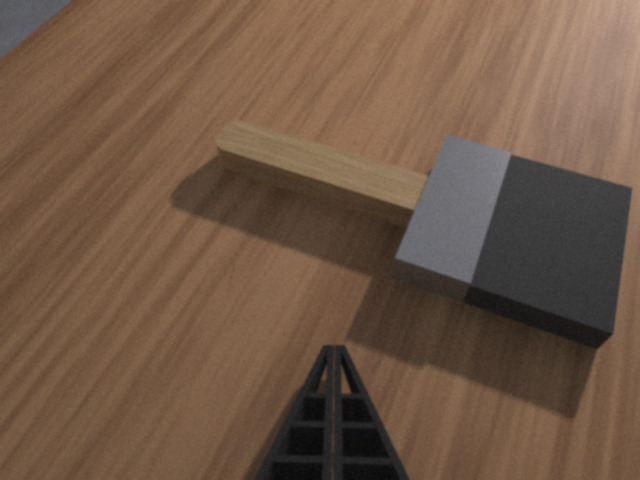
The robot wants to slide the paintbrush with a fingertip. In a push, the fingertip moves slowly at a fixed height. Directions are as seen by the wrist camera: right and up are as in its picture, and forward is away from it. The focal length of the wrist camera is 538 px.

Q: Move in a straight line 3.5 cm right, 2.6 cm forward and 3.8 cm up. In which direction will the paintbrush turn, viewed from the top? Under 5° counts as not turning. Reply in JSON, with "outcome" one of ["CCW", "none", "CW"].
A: {"outcome": "none"}
